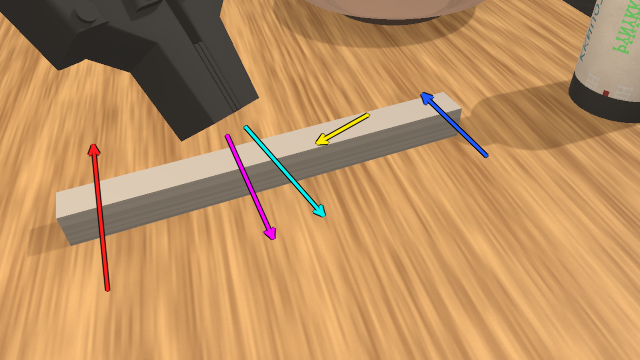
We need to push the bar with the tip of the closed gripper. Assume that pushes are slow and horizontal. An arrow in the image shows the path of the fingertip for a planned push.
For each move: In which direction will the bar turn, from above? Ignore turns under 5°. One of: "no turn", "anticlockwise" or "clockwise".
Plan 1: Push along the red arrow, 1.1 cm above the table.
clockwise
